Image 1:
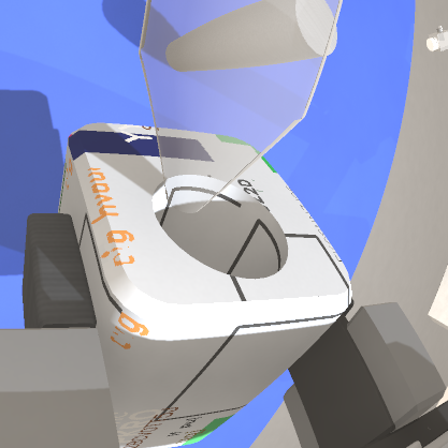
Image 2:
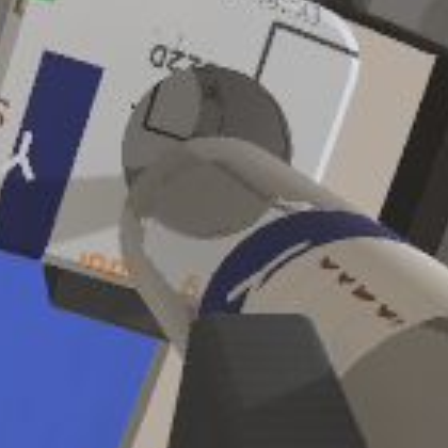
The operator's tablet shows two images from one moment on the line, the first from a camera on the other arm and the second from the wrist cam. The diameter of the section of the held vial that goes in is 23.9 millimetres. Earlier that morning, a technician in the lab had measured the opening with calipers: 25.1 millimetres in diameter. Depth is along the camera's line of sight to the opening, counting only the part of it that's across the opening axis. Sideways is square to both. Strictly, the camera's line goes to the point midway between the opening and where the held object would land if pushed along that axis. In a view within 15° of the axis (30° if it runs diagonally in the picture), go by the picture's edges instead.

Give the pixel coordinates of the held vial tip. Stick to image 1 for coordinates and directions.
[183, 201]

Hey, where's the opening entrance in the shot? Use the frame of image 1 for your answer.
[223, 219]

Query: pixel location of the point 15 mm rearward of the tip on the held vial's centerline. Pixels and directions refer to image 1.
[212, 117]

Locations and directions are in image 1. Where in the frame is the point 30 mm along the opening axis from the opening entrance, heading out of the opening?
[290, 43]

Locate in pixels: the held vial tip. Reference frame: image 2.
[174, 194]

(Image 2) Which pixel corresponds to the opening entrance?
[208, 153]

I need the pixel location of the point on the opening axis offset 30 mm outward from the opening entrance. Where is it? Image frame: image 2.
[272, 201]

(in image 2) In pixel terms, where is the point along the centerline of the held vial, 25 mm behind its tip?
[221, 239]

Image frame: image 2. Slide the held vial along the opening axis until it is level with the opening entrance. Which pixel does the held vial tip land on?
[173, 192]

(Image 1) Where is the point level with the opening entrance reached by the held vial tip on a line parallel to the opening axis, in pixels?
[181, 205]

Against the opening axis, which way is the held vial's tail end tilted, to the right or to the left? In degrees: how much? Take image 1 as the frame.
0°

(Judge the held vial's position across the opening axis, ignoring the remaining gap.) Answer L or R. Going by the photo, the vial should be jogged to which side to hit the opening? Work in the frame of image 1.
R
